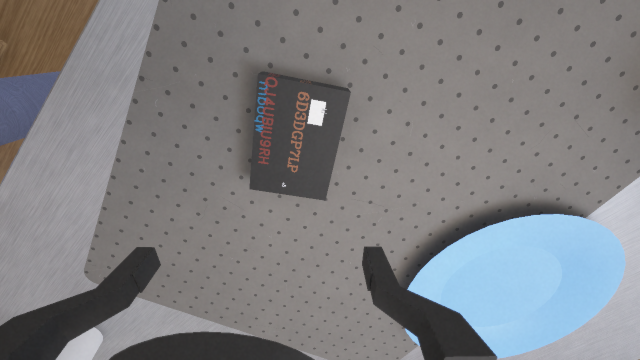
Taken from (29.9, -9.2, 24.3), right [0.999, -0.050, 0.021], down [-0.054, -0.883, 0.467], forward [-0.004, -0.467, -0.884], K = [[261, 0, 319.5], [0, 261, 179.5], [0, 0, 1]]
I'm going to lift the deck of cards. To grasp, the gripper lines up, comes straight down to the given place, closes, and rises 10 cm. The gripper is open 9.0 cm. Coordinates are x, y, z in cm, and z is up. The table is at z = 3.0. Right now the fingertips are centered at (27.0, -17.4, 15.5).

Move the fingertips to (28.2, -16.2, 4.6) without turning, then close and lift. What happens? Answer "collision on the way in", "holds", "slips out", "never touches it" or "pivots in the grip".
holds

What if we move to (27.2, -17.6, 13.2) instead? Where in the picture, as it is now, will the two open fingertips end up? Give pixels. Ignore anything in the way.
(185, 225) and (357, 225)

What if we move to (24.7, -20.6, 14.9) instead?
(140, 295) and (315, 293)

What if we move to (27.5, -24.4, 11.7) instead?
(228, 290) and (357, 289)

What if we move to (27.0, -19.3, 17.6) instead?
(147, 327) and (369, 324)
